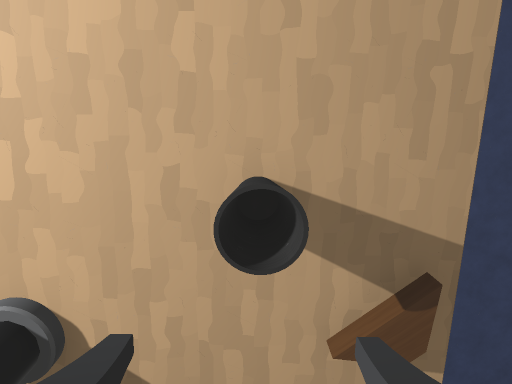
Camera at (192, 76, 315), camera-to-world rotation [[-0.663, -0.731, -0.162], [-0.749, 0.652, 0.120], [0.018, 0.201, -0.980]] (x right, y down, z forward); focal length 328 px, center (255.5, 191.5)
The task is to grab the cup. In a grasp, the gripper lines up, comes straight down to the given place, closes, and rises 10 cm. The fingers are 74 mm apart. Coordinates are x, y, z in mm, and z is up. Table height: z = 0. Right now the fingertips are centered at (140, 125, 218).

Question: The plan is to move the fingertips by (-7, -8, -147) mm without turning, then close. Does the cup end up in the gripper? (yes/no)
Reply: yes
